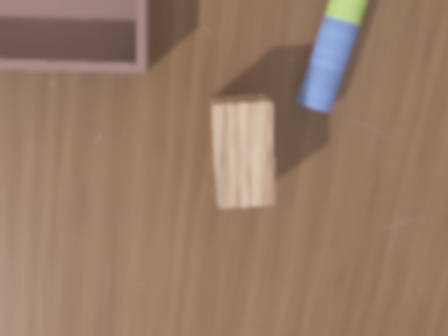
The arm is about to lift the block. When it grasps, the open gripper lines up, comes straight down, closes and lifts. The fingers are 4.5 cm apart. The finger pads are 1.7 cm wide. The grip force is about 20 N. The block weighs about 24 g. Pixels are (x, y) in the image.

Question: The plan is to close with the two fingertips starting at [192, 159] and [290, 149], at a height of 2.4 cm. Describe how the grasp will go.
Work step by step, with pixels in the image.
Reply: Way in: clear.
The fingers overlap it by 0.9 cm from their tips.
Width at the pads: 2.5 cm
Once gripped, the pads press on it head-on.
Weight: about 24 g
Center of mass: [241, 149], 0.1 cm horizontally from the middle of where it's gripped
The pads can hold that.
Answer: It's held firmly, and lifts cleanly.
